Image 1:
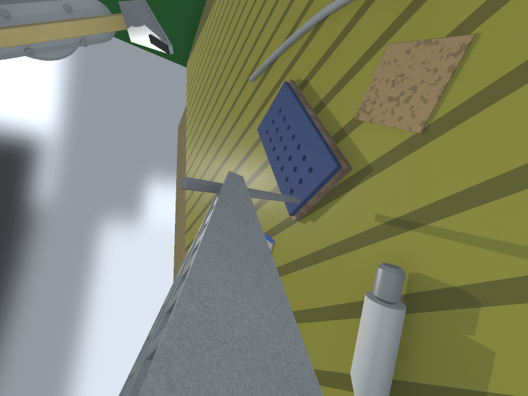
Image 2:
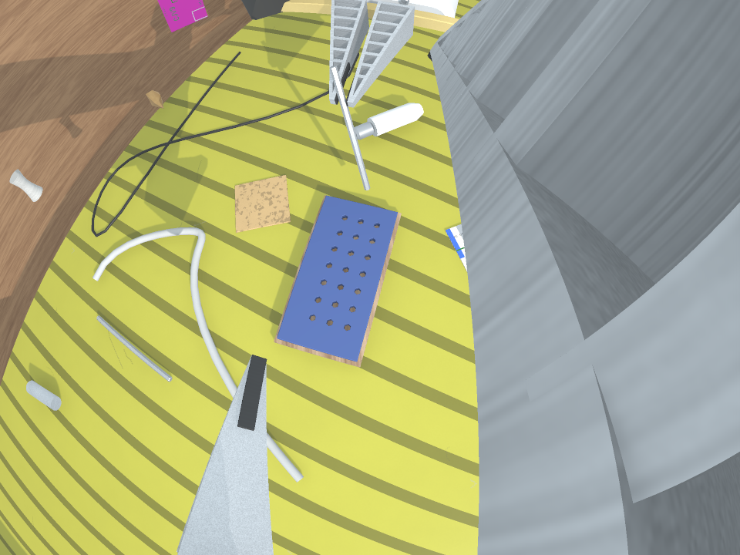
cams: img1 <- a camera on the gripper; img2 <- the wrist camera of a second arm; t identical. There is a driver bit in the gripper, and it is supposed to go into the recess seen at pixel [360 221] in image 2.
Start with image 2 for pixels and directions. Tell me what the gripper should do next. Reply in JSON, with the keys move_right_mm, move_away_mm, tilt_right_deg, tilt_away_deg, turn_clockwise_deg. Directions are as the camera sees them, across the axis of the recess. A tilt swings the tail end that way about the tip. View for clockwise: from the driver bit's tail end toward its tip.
{"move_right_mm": -4.2, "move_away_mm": -16.7, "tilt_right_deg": 13, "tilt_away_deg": -23, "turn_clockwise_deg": 0}
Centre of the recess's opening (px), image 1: (300, 181)
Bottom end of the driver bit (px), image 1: (297, 200)
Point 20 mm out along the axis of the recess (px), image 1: (274, 175)
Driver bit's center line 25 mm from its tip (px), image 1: (276, 197)
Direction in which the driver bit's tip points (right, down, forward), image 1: [0.53, 0.07, 0.84]
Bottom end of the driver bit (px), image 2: (367, 189)
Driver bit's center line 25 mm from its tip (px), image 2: (357, 153)
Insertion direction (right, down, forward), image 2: [-0.01, 0.31, 0.95]
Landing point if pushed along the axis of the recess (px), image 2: (367, 197)
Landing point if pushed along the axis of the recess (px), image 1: (311, 202)
